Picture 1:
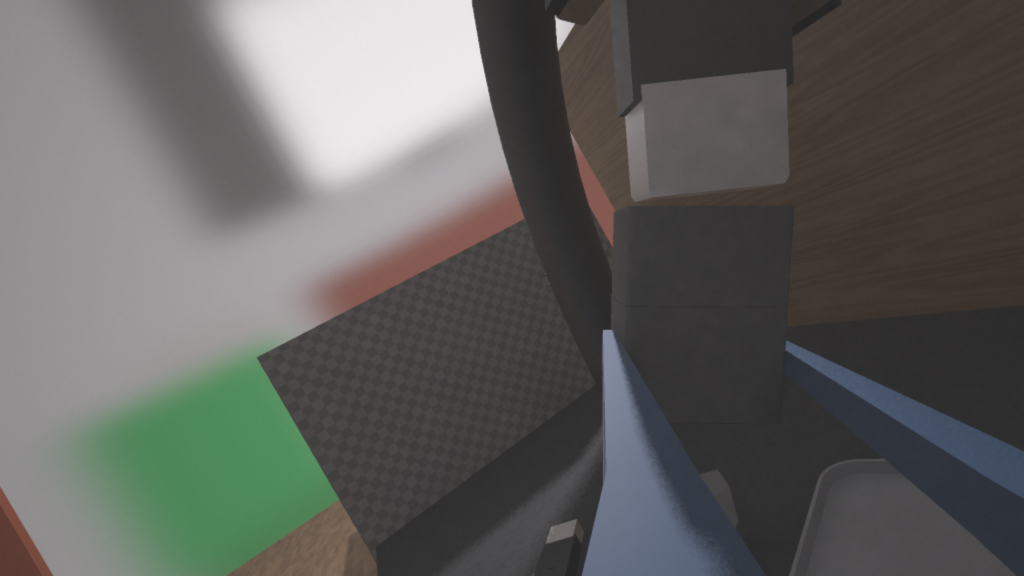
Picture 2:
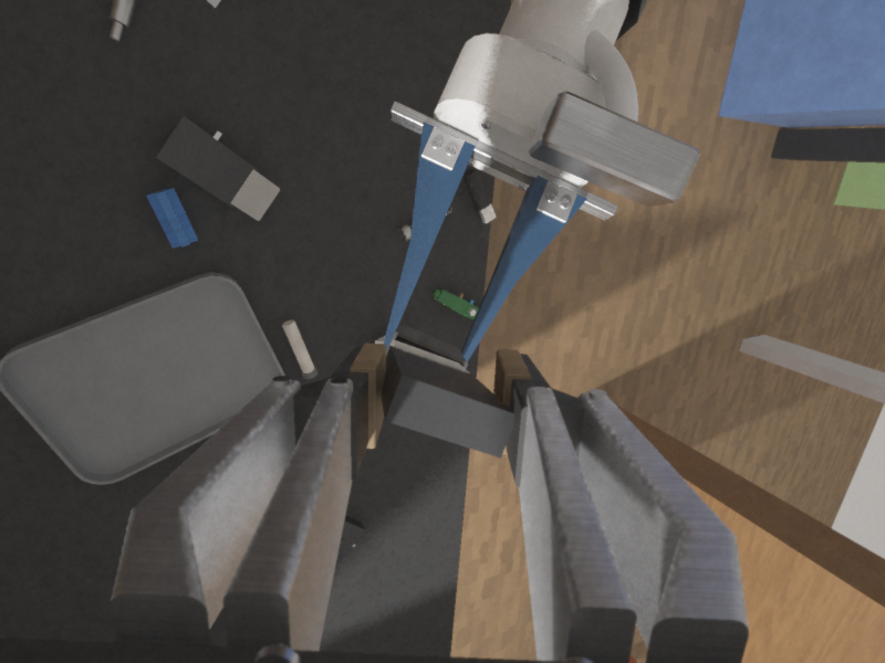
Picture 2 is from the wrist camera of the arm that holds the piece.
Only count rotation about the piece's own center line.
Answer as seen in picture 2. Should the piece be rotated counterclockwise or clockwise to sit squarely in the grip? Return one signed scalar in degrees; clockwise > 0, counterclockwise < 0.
-19
